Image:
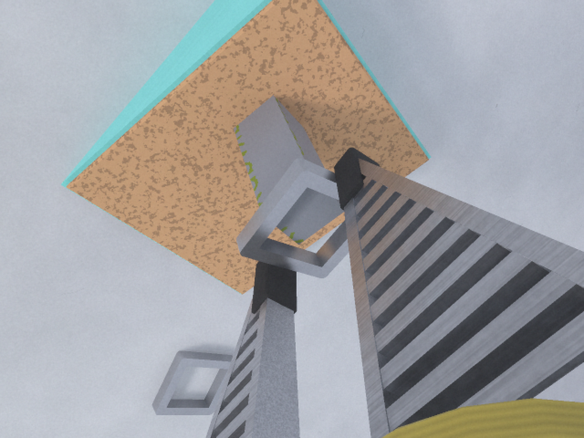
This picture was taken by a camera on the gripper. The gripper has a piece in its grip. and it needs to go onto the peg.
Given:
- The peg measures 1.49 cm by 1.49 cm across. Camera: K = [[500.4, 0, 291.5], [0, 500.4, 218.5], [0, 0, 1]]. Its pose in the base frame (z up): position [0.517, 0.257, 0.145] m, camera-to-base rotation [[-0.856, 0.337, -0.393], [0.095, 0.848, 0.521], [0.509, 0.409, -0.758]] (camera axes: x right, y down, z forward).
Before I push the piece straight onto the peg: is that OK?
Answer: No. Turn the piece 18° clockwise, as seen from its back end. Then slide it straight on.
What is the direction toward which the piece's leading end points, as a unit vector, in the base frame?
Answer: [-0.27, -0.22, -0.94]
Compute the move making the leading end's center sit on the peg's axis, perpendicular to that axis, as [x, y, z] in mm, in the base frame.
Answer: [0.8, -1.0, 0.0]
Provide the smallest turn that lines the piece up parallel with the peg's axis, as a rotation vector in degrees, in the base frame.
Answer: [1, 1, 0]
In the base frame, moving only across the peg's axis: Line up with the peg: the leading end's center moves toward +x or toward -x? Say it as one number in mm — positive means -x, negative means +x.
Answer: -0.8
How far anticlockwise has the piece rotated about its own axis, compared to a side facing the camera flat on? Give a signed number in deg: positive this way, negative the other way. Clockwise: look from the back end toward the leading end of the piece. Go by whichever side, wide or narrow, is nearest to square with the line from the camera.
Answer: 36
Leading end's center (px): (308, 216)
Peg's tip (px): (305, 212)
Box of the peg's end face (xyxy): [261, 176, 346, 244]
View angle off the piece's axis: 46°
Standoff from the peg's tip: 0.4 mm
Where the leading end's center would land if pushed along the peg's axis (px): (308, 215)
